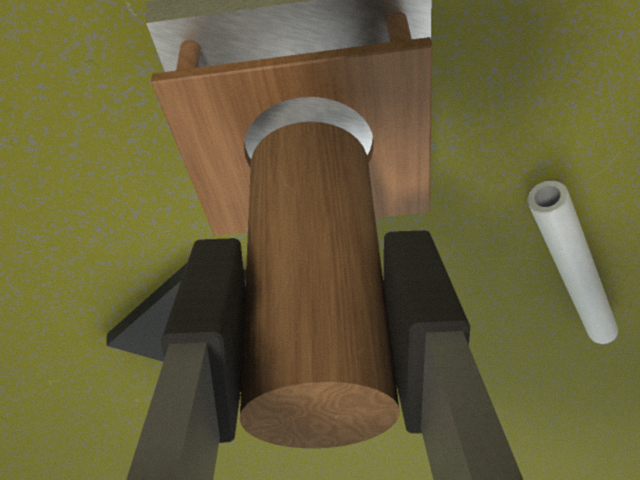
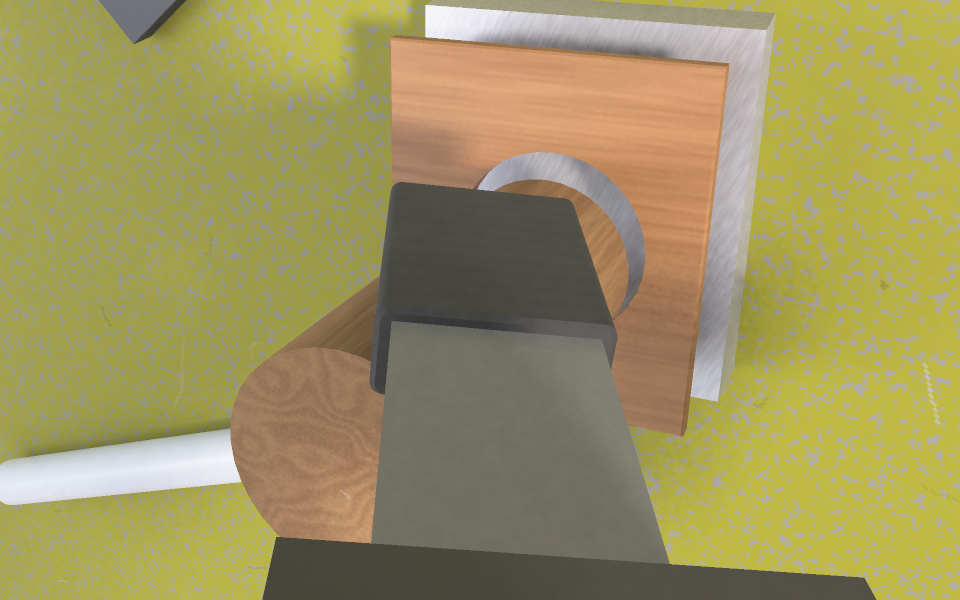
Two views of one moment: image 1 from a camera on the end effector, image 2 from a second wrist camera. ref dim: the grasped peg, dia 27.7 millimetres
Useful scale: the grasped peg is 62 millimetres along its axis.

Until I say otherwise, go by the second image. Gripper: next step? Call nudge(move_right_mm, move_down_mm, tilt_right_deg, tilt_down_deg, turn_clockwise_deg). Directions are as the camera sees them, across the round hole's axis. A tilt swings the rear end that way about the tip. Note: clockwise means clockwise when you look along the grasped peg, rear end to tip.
nudge(-1.4, -0.1, 0, 0, 0)

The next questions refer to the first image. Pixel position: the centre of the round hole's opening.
(309, 149)

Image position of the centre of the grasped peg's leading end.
(309, 167)

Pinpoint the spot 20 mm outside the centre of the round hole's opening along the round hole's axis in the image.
(311, 210)

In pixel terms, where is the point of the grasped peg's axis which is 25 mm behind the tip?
(313, 250)

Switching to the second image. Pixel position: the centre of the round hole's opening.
(549, 247)

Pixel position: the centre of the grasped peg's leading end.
(541, 265)

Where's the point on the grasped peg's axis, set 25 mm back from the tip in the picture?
(481, 328)

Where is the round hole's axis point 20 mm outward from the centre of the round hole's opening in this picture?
(505, 292)

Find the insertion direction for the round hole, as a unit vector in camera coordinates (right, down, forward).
[0.38, -0.37, 0.85]

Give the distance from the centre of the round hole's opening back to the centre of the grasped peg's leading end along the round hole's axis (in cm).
0.76

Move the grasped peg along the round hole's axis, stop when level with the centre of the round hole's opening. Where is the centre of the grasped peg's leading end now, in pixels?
(557, 249)

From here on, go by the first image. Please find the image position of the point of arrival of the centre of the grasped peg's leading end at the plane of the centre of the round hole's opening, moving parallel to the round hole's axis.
(308, 145)
